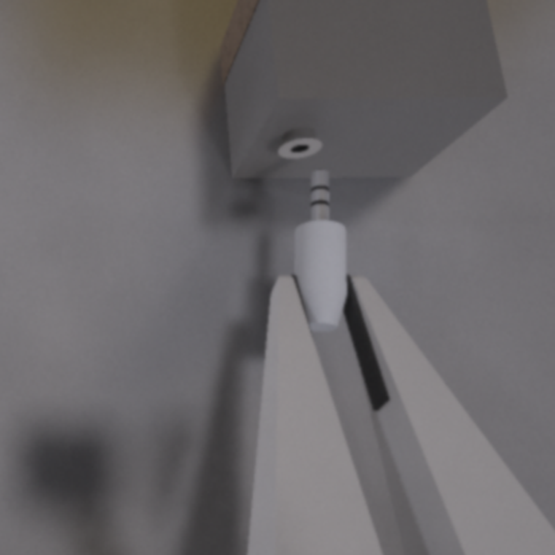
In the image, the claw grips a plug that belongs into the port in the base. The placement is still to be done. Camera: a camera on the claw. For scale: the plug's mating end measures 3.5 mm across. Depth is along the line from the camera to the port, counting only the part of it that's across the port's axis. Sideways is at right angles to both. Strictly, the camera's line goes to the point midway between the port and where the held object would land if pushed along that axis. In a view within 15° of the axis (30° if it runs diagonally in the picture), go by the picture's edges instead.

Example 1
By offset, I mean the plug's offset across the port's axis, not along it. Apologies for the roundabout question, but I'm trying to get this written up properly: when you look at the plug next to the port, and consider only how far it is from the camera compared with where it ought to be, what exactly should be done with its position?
Move it closer to the camera
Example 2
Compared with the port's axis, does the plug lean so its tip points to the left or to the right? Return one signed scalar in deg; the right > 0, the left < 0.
6
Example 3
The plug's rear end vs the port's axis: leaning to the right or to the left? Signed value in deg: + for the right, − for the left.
-6
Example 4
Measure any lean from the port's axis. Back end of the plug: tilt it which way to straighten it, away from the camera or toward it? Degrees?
Away from the camera, 6°
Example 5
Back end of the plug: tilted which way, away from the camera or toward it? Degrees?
Toward the camera, 6°
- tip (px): [319, 171]
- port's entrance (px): [299, 148]
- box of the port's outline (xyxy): [290, 144, 309, 152]
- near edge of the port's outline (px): [299, 144]
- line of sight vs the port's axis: 64 degrees
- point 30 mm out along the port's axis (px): [315, 282]
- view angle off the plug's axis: 60 degrees
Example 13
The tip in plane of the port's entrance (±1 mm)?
no
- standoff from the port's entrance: 4.5 mm
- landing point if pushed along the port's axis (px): [317, 153]
